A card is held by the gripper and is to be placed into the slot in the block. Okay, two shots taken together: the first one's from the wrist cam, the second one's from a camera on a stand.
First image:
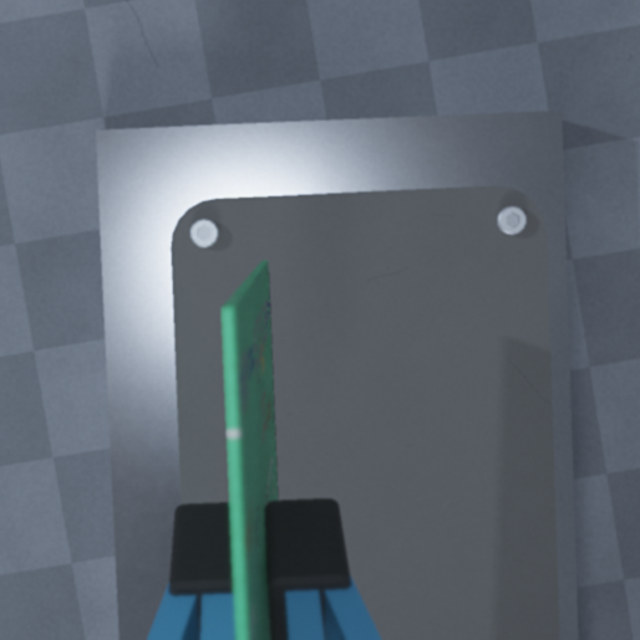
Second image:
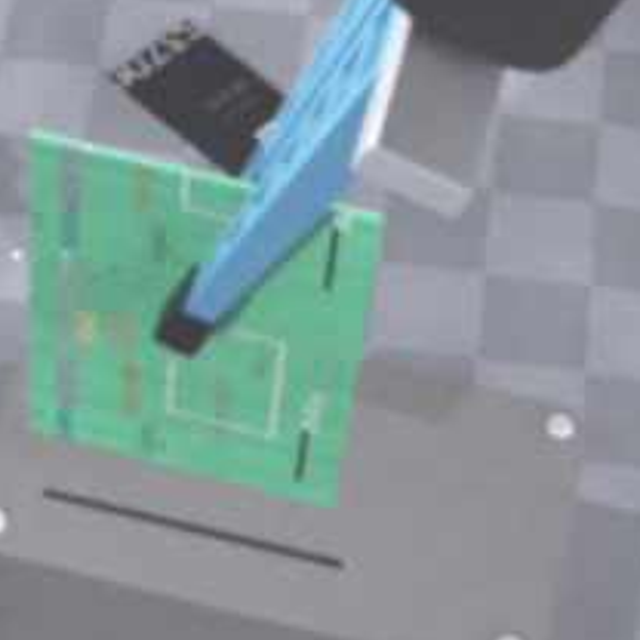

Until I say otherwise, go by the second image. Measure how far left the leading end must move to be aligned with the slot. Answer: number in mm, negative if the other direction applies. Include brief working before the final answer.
Leading end at [179, 465], slot at [191, 527]
Gap along the axis ≈ 18.8 mm
Pushed straight in, it lands at [177, 523]
Its miss has a component of 13.6 px left
Scale that way ≈ 5.64 px/mm
Offset = 13.6 / 5.64 = 2.4 mm
=> -2.4

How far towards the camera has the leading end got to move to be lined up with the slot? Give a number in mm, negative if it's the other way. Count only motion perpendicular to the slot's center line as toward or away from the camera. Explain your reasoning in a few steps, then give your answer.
Leading end at [179, 465], slot at [191, 527]
Gap along the axis ≈ 18.8 mm
Pushed straight in, it lands at [177, 523]
Its miss has a component of 3.0 px farther from the camera
Scale that way ≈ 4.8 px/mm
Offset = 3.0 / 4.8 = 0.6 mm
=> 0.6

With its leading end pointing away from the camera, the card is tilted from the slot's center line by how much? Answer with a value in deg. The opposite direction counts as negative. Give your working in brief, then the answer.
If it were straight, the card would be seen about 33° from end-on
It's seen about 30° from end-on
Its rear end leans 33 - 30 = 3° closer to the camera, so its leading end points farther from the camera
=> 3
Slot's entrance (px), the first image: [270, 446]
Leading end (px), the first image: [272, 450]
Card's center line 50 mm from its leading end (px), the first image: [260, 546]
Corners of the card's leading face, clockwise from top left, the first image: [262, 270], [268, 270], [283, 625], [276, 626]
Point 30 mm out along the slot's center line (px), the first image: [274, 482]
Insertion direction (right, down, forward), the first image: [0.01, -0.04, 1.00]
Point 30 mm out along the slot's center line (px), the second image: [195, 433]
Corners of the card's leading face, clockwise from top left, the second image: [38, 426], [325, 501], [323, 505], [37, 431]
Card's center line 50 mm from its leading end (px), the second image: [193, 307]
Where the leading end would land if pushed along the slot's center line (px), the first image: [270, 431]

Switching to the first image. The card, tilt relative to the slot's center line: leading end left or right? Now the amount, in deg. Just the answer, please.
Right, 3 deg

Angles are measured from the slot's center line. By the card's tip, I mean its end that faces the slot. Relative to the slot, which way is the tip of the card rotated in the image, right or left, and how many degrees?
Right, 3 degrees
